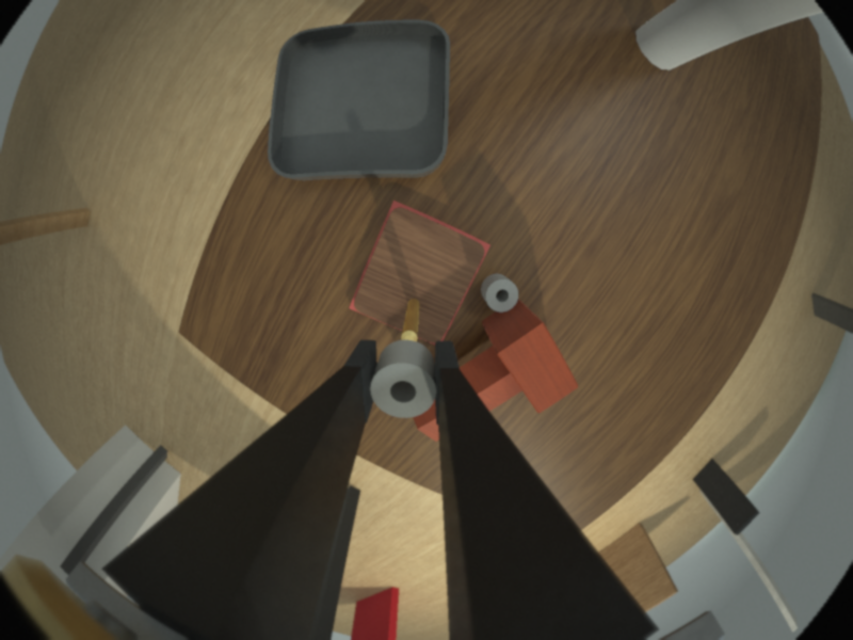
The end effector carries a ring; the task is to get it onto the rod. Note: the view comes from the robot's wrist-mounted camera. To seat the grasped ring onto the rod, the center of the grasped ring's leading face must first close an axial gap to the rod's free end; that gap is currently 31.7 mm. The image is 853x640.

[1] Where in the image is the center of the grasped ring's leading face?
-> (406, 365)
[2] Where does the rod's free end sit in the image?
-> (409, 339)
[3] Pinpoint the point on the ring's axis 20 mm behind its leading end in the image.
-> (403, 391)
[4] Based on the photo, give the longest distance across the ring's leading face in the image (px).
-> 56 px
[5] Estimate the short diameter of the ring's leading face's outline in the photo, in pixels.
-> 49 px
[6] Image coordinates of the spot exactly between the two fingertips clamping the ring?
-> (405, 365)
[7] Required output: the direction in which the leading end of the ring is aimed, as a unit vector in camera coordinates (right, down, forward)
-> [0.01, -0.29, 0.96]
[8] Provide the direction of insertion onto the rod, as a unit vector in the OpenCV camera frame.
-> [0.01, -0.29, 0.96]
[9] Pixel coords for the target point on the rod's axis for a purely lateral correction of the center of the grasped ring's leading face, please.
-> (405, 369)
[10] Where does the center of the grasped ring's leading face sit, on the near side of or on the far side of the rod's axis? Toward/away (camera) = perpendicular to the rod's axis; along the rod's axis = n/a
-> near side
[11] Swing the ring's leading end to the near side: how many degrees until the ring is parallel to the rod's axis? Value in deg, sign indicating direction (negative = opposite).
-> 0
